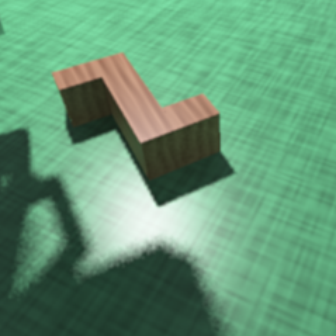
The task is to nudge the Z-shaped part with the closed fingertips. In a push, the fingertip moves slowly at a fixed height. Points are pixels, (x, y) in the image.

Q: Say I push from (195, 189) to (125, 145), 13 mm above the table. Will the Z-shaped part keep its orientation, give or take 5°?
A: No.
